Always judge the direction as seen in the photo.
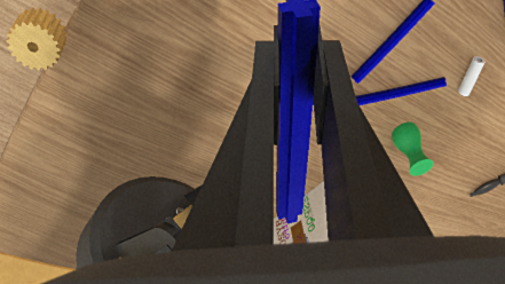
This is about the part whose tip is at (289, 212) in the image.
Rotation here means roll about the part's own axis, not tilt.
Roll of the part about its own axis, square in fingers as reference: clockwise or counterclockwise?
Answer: Counterclockwise
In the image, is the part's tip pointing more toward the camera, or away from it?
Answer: Away
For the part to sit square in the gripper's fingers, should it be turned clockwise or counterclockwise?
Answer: Clockwise
